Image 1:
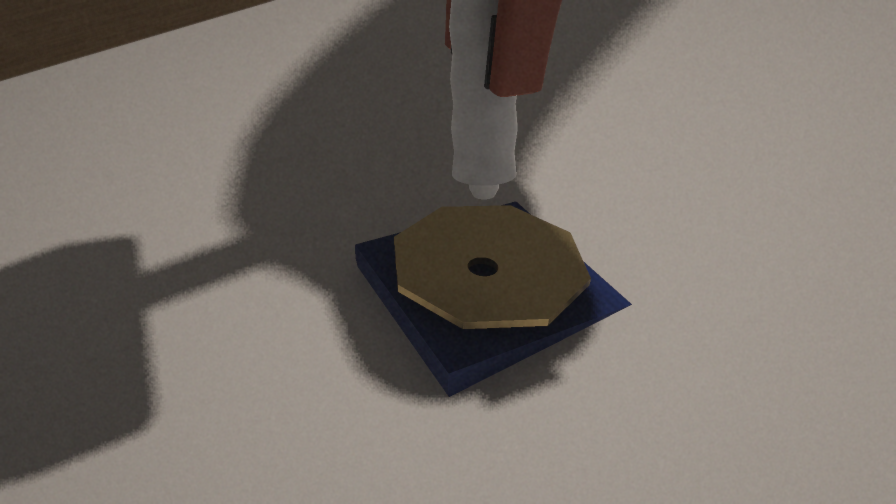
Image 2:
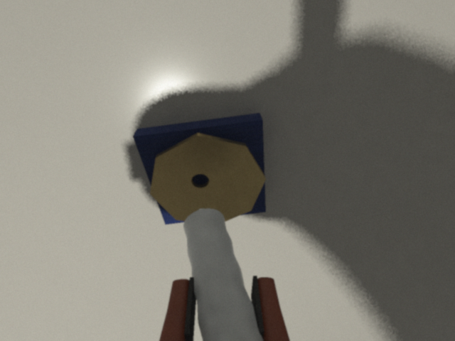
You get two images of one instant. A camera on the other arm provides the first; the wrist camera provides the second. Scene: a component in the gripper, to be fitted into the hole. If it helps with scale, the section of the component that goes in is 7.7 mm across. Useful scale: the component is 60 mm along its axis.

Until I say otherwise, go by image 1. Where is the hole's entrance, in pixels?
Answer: [483, 266]

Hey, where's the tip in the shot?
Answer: [484, 195]

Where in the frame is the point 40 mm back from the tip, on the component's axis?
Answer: [484, 34]

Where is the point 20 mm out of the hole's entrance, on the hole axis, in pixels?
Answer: [489, 206]

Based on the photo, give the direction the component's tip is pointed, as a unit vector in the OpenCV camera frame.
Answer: [0.02, 0.89, 0.46]

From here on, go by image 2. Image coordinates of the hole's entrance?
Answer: [200, 181]

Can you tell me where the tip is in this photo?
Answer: [201, 213]

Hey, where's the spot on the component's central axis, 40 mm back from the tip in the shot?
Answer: [224, 309]

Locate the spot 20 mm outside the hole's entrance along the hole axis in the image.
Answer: [199, 210]

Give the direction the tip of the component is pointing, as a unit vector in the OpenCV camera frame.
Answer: [-0.24, -0.58, 0.78]

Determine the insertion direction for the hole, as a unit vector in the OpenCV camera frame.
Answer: [-0.07, -0.59, 0.80]

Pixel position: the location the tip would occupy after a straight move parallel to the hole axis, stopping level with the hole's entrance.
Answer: [202, 178]

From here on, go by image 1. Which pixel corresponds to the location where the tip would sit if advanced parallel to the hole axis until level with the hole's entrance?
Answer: [477, 265]

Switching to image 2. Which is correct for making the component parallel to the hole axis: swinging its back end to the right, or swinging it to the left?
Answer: Left

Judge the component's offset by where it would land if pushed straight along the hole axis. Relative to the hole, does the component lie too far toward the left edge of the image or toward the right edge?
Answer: It lies too far toward the right edge.

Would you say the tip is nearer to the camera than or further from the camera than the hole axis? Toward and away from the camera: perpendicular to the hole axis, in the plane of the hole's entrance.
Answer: Nearer

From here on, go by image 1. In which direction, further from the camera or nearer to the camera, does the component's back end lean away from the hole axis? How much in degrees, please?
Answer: Further, 9 deg

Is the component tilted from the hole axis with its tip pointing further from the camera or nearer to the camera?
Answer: Nearer

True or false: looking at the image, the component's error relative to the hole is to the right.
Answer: False
